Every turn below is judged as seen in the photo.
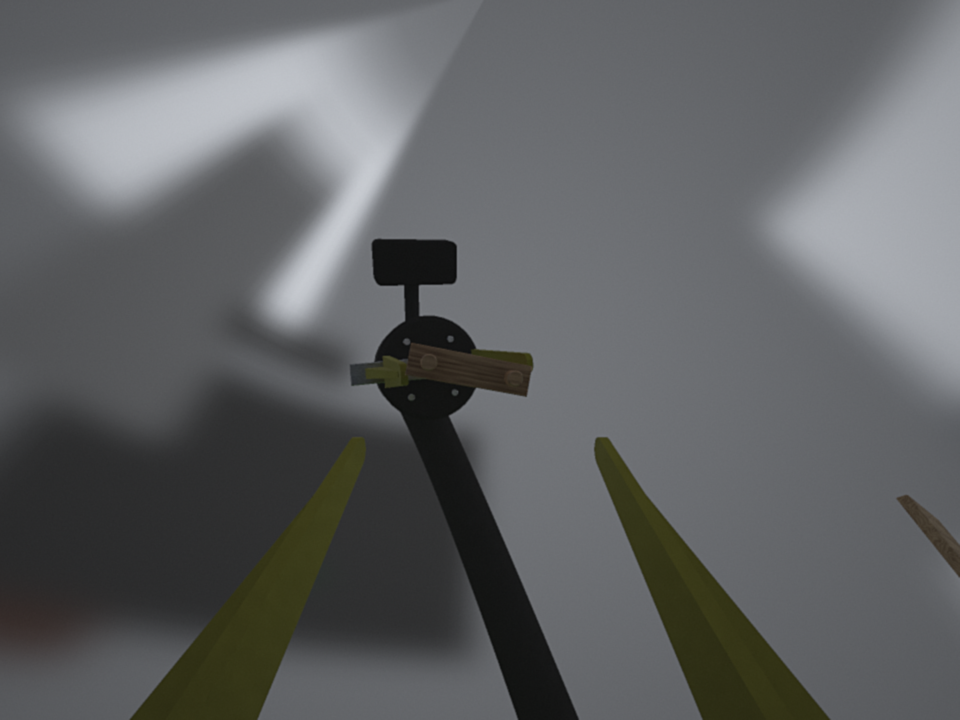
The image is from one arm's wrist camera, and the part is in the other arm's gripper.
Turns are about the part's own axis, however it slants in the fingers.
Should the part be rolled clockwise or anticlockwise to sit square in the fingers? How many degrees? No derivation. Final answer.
Anticlockwise, 16°
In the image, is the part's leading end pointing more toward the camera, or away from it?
Toward
